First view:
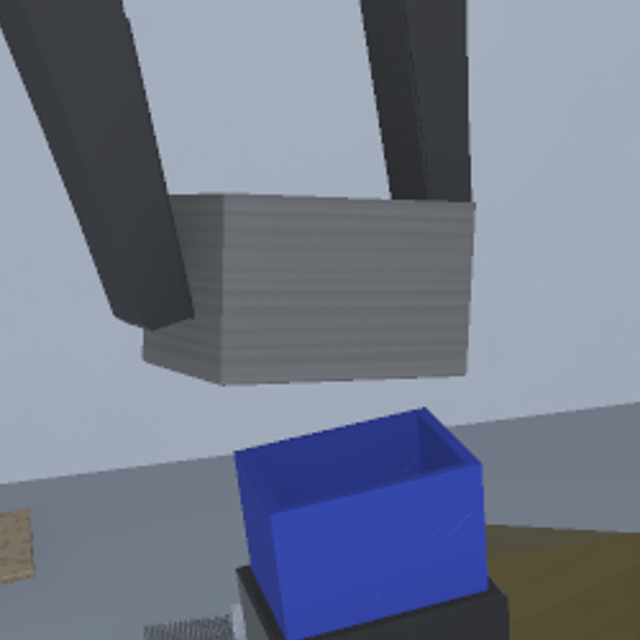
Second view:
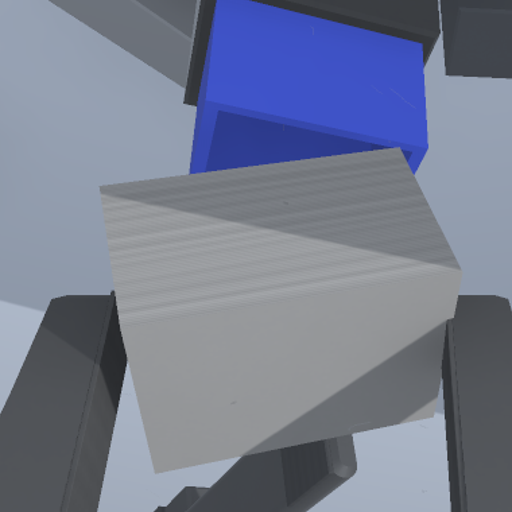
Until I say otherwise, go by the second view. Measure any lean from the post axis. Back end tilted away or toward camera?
toward

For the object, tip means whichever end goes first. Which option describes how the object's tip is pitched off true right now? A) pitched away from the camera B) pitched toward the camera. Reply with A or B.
A

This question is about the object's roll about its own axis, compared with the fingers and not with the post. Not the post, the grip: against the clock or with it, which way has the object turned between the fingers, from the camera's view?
with

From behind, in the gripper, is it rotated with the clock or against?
with

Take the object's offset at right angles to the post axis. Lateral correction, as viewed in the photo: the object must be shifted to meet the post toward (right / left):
Right

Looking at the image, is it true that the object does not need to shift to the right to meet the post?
No

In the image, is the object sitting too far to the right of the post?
No

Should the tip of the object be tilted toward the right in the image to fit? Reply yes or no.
yes

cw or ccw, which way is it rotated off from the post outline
ccw

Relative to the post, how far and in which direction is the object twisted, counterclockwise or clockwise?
It's twisted 12° counterclockwise.

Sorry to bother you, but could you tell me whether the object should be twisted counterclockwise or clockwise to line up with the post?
Clockwise

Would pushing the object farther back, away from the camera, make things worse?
No

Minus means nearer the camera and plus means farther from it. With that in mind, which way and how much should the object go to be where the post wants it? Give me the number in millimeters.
+2 mm

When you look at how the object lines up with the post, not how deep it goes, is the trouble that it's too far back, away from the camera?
No
